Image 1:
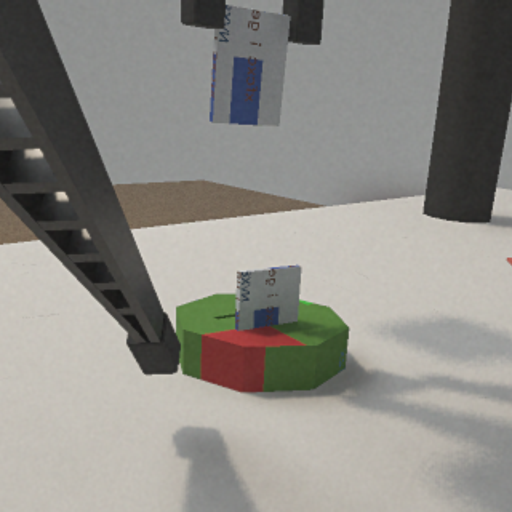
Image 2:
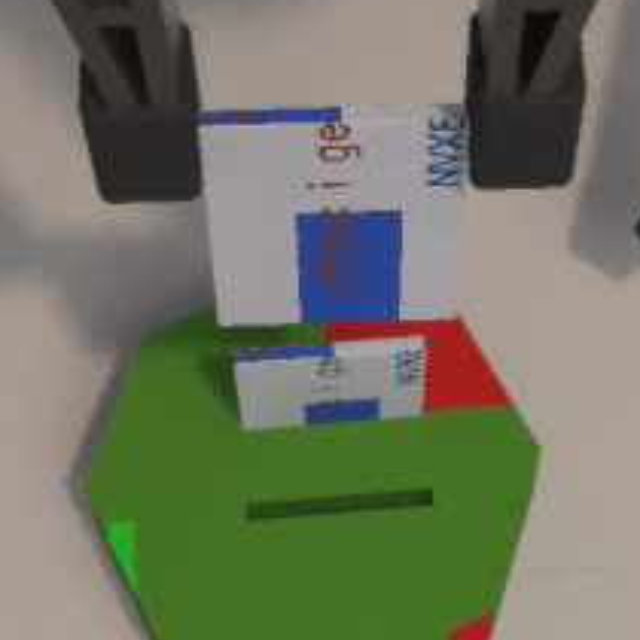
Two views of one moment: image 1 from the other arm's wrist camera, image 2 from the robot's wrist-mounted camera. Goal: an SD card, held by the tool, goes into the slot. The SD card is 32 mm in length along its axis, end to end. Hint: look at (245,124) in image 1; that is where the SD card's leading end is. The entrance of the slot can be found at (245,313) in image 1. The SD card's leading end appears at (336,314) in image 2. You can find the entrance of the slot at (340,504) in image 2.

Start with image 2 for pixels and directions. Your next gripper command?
Tilt the SD card's upper end 6° toward the camera, pivoting on its leading end. Turn it 3° counterclockwise, as seen from its upper end. Shift the SD card 0.6 mm left and 4.2 mm away from the camera. Then slide it straight in.
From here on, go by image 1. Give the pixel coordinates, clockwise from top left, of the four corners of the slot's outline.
(213,317), (272,308), (276,310), (217,319)
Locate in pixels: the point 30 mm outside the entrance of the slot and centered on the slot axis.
(249,227)
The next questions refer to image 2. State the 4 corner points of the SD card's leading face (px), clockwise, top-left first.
(219,309), (453,302), (455,319), (219,326)
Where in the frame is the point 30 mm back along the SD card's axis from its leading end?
(334,129)
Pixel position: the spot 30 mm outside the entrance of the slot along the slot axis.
(335,407)
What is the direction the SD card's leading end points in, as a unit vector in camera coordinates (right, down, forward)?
[0.01, 0.58, 0.81]
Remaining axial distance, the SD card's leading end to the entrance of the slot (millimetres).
61.4 mm
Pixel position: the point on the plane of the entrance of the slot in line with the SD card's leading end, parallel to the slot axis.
(345,534)
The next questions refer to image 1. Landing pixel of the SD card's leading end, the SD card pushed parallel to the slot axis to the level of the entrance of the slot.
(238,310)
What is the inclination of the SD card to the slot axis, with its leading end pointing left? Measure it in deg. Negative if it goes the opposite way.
2
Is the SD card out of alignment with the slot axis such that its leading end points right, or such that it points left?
left
